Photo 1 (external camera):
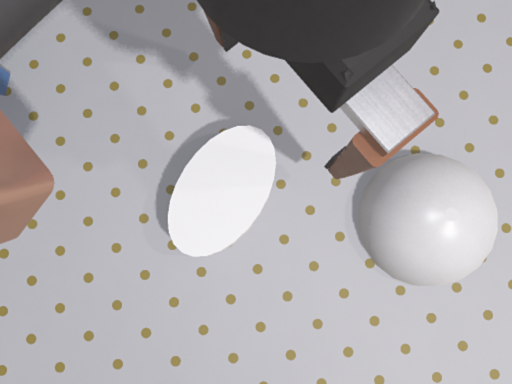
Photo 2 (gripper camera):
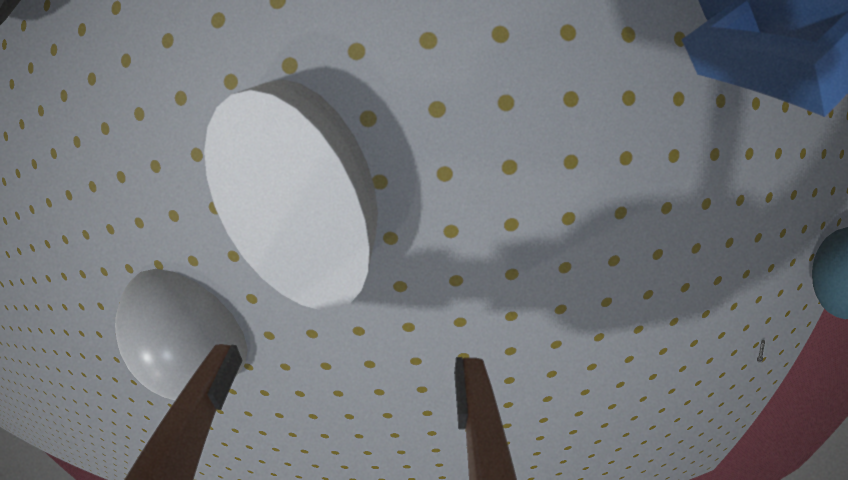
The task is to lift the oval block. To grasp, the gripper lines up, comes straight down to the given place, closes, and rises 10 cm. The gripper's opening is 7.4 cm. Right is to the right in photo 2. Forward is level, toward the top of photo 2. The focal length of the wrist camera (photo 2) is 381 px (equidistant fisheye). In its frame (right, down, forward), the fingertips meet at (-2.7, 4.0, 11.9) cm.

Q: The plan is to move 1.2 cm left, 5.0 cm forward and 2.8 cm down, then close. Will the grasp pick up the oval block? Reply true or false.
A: true

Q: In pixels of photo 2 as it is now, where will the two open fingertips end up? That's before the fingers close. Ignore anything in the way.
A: (205, 188) and (416, 185)

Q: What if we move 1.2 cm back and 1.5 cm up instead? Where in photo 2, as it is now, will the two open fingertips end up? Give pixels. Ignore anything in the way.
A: (237, 406) and (455, 421)

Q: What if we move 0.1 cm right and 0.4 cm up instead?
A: (239, 360) and (459, 372)
